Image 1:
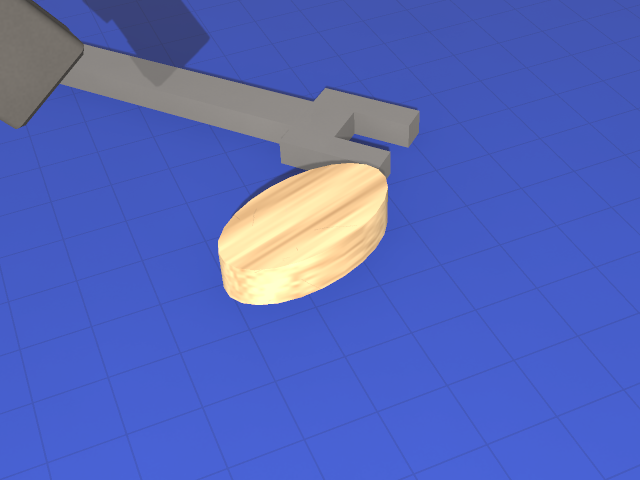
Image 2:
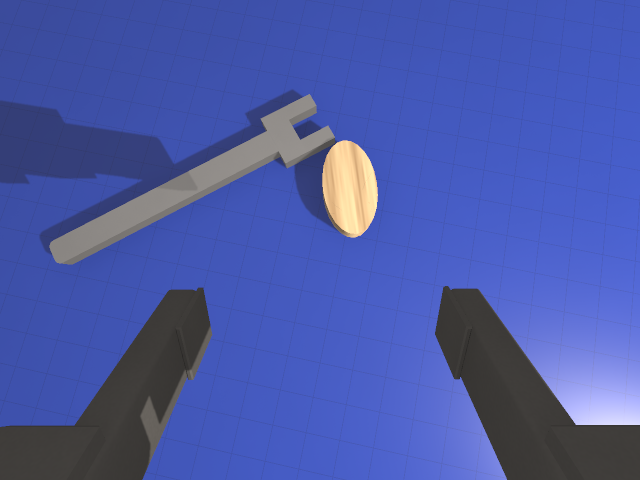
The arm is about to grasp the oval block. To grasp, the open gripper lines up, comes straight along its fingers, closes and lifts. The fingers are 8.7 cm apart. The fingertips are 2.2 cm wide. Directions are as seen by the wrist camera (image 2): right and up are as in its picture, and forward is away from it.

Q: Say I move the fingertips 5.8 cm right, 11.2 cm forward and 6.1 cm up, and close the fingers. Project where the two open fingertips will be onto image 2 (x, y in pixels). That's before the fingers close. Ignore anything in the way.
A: (342, 191) and (466, 191)

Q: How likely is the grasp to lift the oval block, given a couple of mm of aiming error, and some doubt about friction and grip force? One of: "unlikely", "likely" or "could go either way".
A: unlikely

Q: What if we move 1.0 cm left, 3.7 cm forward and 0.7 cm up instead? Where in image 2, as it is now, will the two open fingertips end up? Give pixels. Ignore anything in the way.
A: (213, 281) and (391, 280)

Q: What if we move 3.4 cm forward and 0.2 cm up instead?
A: (231, 291) and (413, 290)

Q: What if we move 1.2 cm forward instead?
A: (217, 305) and (428, 304)

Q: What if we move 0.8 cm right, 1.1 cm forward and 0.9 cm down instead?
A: (236, 328) and (448, 327)

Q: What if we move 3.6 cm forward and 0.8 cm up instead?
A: (232, 278) and (411, 277)

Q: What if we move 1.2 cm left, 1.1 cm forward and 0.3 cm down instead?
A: (187, 311) and (398, 310)

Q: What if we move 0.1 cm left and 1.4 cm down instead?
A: (204, 348) and (435, 347)

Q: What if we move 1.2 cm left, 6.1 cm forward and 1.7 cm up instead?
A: (222, 257) and (379, 256)
